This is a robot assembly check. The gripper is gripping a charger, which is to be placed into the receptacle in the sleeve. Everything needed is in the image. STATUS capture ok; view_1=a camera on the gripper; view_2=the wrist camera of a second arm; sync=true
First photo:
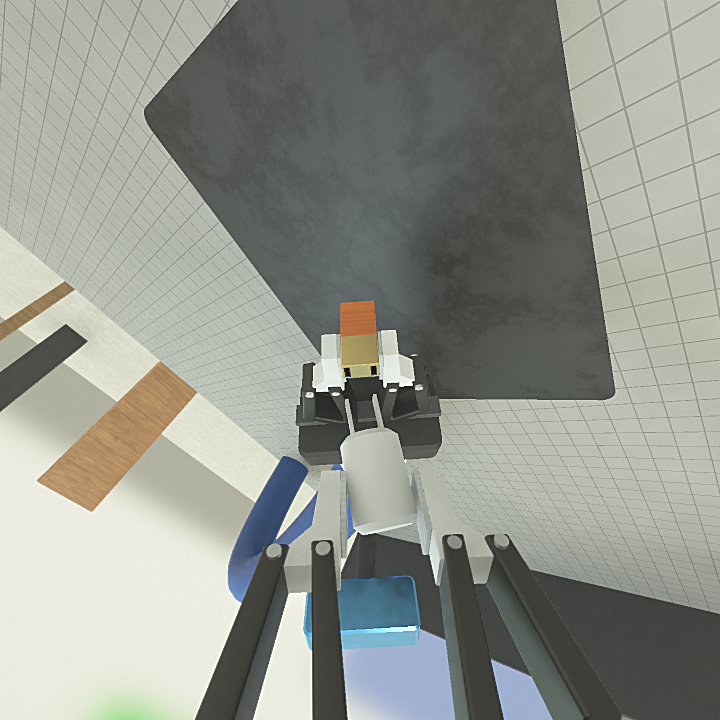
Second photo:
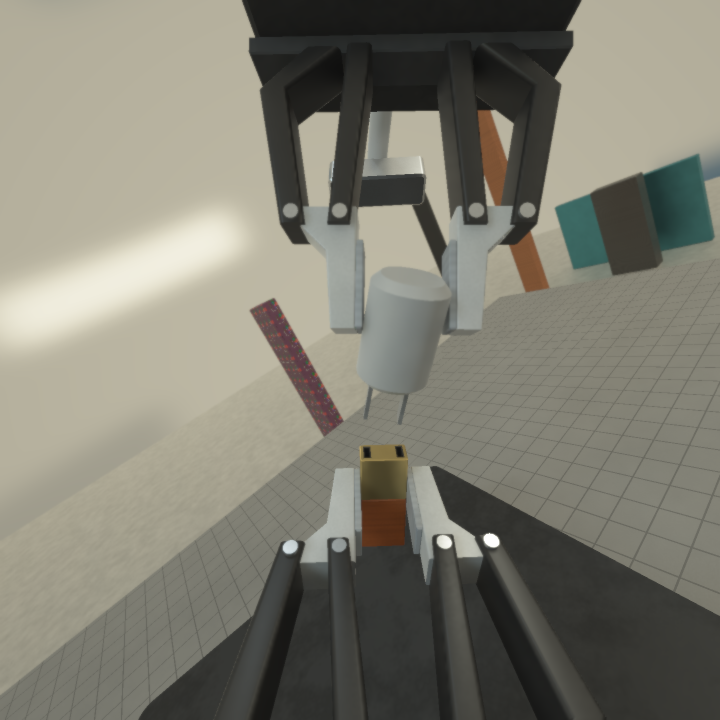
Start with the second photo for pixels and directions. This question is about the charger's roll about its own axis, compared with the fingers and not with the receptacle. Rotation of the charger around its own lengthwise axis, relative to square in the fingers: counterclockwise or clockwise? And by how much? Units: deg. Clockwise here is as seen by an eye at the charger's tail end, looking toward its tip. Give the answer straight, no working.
1 deg clockwise
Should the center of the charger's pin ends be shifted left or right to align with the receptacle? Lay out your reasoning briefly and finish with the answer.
Tip at (382, 417), receptacle at (383, 451)
Gap along the axis ≈ 15.2 mm
Pushed straight in, it lands at (381, 451)
Its miss has a component of 1.6 px left
Scale that way ≈ 2.56 px/mm
Offset = 1.6 / 2.56 = 0.6 mm
=> Right
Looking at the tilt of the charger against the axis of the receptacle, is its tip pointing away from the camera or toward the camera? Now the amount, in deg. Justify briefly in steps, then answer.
If it were straight, the charger would be seen about 61° from end-on
It's seen about 52° from end-on
Its tail end leans 61 - 52 = 9° toward the camera, so its tip points away from the camera
=> 9 deg away
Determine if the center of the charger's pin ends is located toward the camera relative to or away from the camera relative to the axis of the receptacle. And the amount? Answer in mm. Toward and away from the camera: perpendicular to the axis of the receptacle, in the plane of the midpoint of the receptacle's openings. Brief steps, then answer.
The second photo: tip at (382, 417), receptacle at (383, 451)
The first photo: tip at (360, 398), receptacle at (360, 371)
Let g be the gap along the axis, d the offset away from the second photo's camera, and s the offset to the right in the second photo
s ≈ -0.6 mm
In the second photo it looks 12.5 mm out along the axis: 0.82 g + 0.57 d = 12.5
In the first photo it looks 12.4 mm out along the axis: 0.81 g - 0.58 d + 0.03 s = 12.4
Solving: g = 15.3 mm, d = -0.1 mm
=> 0.1 mm toward
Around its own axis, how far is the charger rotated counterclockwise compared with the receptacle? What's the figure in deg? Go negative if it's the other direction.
-5
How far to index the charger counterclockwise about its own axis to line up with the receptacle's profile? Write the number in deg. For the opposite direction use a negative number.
5
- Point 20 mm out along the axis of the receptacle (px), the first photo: (362, 407)
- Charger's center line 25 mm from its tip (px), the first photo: (371, 452)
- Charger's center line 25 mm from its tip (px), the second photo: (394, 360)
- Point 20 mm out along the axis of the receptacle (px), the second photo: (384, 406)
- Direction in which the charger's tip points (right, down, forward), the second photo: [-0.15, 0.86, 0.49]
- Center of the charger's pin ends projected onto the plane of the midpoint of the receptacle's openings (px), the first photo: (359, 371)
